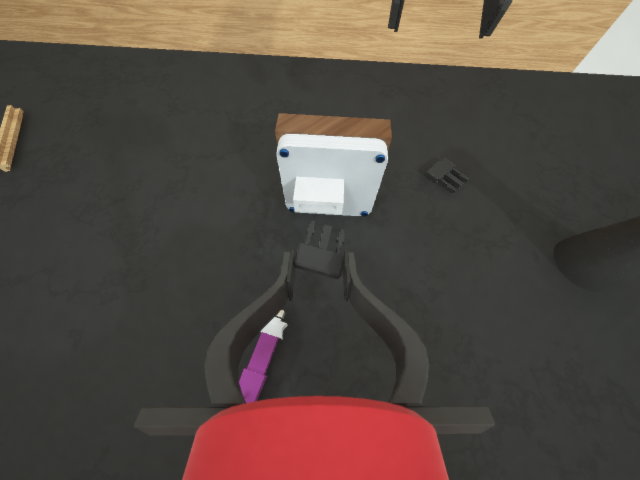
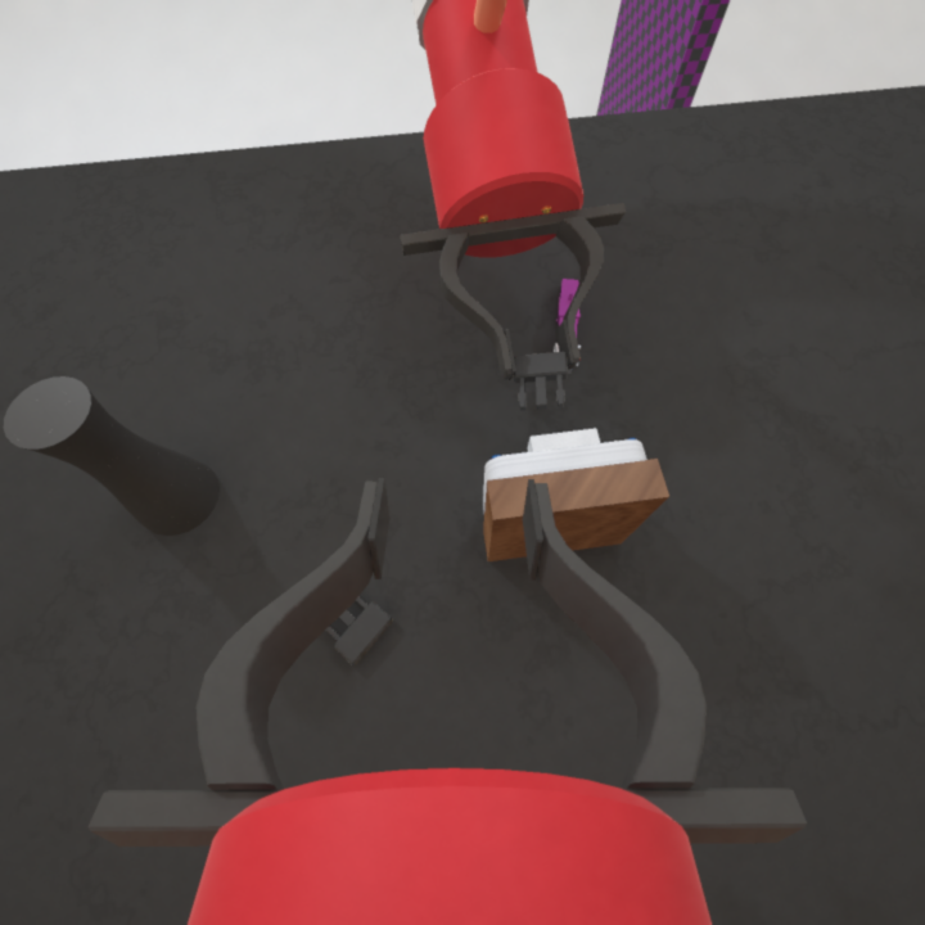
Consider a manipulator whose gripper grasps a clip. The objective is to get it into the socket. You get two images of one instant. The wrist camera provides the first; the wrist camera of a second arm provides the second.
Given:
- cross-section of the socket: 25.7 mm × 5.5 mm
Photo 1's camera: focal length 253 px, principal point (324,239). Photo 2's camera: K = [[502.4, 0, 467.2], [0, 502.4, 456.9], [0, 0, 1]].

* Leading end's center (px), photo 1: (327,226)
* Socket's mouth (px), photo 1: (318,207)
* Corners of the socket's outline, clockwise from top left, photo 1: (299,203), (337,206), (336,210), (299,208)
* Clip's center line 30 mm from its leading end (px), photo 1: (317,269)
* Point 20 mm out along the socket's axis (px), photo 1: (316,232)
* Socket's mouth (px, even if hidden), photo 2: (561,438)
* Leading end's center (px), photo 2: (541,407)
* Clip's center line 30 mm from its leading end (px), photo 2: (539,359)
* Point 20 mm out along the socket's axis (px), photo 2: (553,404)
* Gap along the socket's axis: 17.3 mm
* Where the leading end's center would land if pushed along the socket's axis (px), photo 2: (548,436)
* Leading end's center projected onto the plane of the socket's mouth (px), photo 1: (328,204)

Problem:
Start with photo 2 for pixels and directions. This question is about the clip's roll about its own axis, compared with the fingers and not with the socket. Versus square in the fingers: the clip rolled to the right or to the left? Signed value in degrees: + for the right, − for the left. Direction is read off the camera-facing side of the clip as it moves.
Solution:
-10

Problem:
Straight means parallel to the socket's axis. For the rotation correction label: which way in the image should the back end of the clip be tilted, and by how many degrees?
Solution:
Left, 9°

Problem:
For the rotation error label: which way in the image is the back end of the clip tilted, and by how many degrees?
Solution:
Right, 9°

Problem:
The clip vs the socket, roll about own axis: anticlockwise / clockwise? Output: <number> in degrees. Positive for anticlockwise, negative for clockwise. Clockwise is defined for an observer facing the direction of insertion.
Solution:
-10

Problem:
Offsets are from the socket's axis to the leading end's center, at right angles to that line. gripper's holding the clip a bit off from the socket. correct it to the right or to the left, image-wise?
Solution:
to the right

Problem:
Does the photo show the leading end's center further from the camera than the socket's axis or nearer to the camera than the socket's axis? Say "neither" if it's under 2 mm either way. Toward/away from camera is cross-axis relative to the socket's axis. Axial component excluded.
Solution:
Nearer

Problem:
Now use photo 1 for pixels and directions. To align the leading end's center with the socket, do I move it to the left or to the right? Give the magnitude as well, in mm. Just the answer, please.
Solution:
Left, 7.1 mm

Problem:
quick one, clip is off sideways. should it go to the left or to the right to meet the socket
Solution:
to the left
